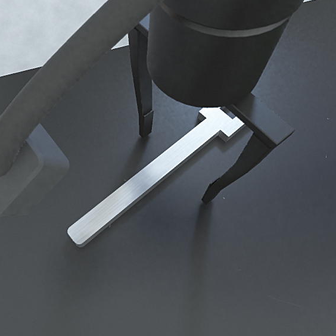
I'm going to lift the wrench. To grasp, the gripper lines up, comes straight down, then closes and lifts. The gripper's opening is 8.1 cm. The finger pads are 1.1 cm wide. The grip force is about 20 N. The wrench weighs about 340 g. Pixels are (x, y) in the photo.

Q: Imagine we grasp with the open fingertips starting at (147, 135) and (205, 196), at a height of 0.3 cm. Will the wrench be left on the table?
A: No
